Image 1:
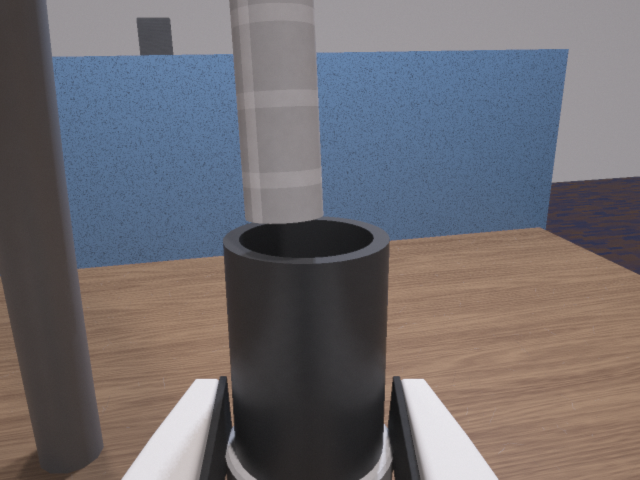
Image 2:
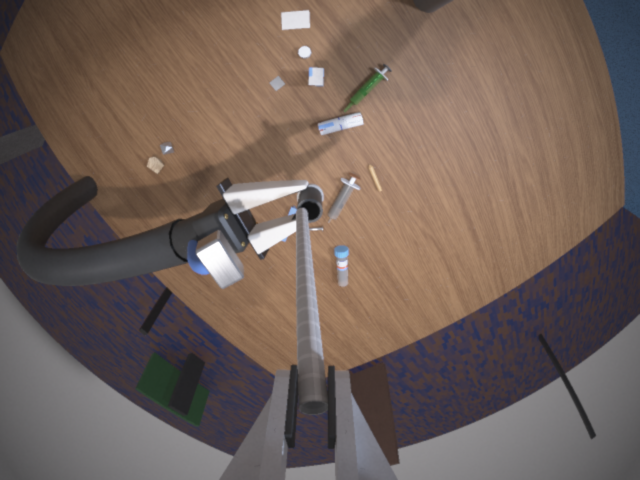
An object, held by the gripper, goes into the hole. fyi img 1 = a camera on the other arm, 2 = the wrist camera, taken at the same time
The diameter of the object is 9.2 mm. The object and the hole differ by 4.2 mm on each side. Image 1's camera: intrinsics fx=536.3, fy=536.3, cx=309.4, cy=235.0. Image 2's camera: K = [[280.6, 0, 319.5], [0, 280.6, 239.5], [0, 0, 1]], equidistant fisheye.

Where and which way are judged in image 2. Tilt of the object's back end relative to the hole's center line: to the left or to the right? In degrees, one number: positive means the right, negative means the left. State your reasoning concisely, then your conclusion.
Tip at (301, 213)
50 mm back along its center line: (302, 239)
If it were straight, that would be at (298, 244)
The difference has a component of 4.4 px to the right
At about 1.55 px/mm, that's 4.4 / 1.55 = 2.8 mm
Its back end leans asin(2.8 / 50) = 3° that way, so its tip points to the left
Final answer: +3
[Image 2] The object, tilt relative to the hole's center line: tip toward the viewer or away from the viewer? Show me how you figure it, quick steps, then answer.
If it were straight, the object would be seen about 24° from end-on
It's seen about 20° from end-on
Its back end leans 24 - 20 = 4° toward the viewer, so its tip points away from the viewer
Final answer: Away
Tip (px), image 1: (284, 216)
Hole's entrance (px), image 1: (306, 236)
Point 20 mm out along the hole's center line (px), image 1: (304, 76)
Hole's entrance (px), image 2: (309, 210)
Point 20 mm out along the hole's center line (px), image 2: (309, 221)
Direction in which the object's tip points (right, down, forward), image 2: [-0.08, -0.43, 0.90]
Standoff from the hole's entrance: 4.2 mm
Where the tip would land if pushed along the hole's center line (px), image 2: (301, 211)
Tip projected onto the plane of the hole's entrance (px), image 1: (285, 250)
